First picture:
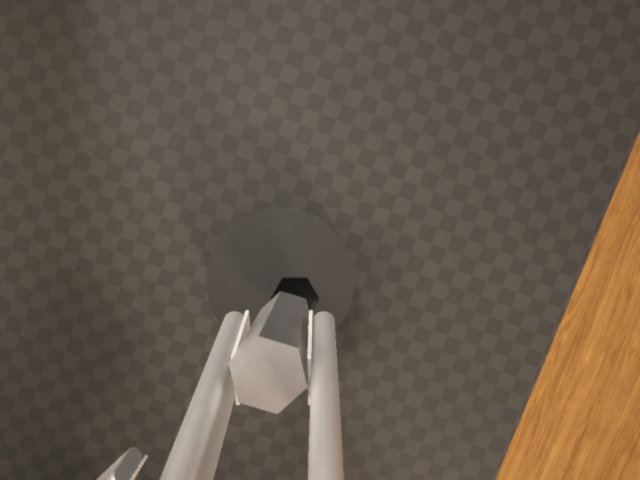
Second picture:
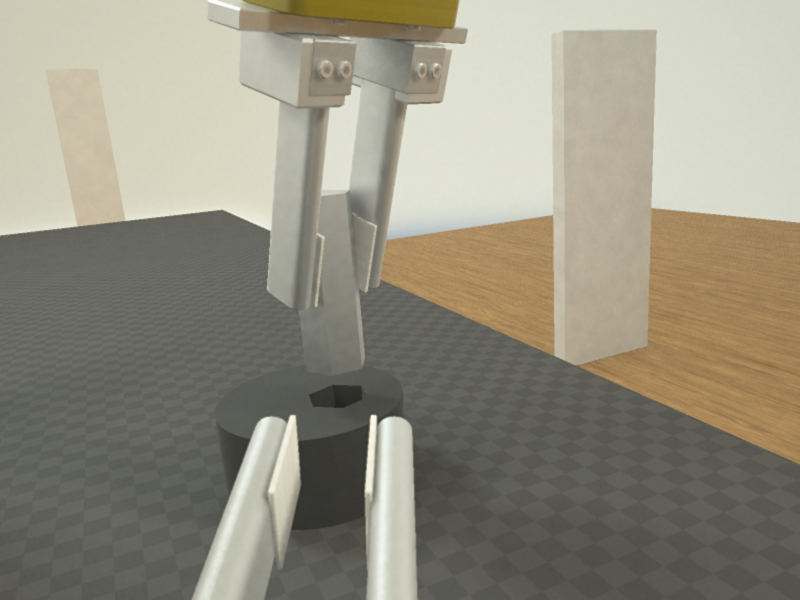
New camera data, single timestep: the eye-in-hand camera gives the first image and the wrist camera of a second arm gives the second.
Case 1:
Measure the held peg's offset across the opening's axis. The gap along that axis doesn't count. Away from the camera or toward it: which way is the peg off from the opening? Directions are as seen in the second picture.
toward

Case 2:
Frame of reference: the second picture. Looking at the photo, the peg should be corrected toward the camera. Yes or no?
No

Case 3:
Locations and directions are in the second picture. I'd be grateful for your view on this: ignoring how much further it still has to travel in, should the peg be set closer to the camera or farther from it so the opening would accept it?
farther

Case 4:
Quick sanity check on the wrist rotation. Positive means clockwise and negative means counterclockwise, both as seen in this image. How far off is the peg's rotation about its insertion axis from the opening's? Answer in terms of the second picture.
17.2°

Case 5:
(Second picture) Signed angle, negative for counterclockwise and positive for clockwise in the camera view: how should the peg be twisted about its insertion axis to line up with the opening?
-17.2°

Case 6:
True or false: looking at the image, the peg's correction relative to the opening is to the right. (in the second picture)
False

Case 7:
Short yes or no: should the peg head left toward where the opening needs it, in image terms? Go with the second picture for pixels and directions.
Yes
